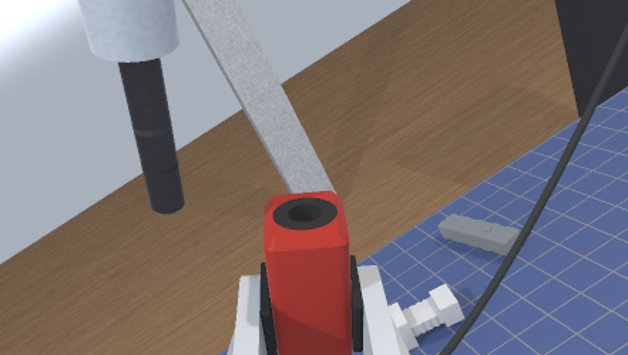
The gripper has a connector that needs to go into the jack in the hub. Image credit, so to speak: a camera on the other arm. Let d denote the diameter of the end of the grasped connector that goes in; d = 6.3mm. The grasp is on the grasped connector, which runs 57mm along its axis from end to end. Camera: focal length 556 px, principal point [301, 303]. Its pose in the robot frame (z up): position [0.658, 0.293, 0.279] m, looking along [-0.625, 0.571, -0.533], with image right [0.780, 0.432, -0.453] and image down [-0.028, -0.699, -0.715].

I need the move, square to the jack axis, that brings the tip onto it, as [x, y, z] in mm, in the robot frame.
[19.3, 13.6, -9.7]
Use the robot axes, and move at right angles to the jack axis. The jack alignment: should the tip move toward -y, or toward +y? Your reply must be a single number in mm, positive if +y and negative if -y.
13.6
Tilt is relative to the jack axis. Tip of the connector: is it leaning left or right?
Left.
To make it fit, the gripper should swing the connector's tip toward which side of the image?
Right
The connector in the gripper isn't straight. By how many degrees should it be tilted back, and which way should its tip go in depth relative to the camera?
9°, tip toward the camera
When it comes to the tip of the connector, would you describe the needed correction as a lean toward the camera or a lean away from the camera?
Toward
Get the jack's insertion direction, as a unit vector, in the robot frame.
[-0.35, -0.16, -0.92]
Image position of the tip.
[168, 207]
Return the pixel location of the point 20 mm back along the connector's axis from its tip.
[148, 107]
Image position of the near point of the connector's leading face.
[168, 214]
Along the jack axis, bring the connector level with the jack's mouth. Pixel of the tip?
[173, 228]
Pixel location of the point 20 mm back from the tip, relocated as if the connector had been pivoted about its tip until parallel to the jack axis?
[141, 100]
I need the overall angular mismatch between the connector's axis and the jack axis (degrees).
10
